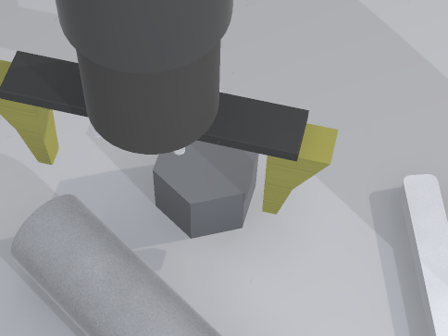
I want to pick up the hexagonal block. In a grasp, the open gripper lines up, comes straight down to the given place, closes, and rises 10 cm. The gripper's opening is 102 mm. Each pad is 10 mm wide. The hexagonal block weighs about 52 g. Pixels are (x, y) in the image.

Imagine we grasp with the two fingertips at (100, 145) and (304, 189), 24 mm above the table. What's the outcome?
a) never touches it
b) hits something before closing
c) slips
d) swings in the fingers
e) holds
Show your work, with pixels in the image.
Way in: clear.
The fingers overlap it by 9 mm from their tips.
Width at the pads: 44 mm
Once gripped, the pads press on it head-on.
Weight: about 52 g
Center of mass: (206, 178), 1 mm horizontally from the middle of where it's gripped
The pads can hold that.
Answer: e
